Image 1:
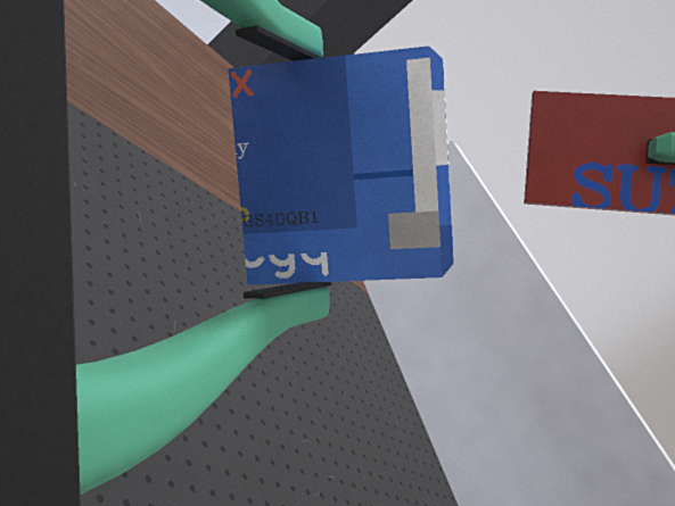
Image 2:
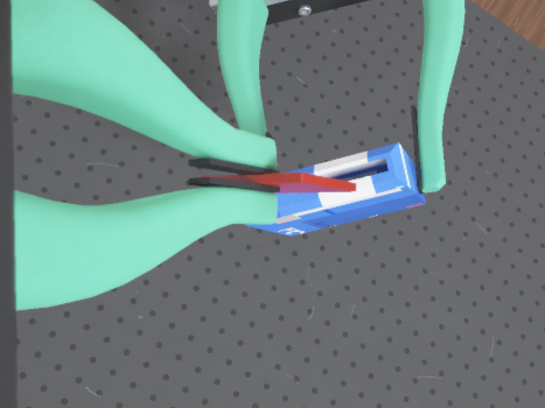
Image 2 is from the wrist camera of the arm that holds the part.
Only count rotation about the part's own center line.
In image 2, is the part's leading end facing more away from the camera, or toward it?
Away

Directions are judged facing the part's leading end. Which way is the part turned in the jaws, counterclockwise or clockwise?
Counterclockwise

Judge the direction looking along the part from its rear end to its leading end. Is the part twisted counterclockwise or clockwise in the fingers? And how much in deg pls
Clockwise, 2°

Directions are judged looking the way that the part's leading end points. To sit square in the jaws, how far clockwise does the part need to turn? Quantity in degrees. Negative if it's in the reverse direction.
-2
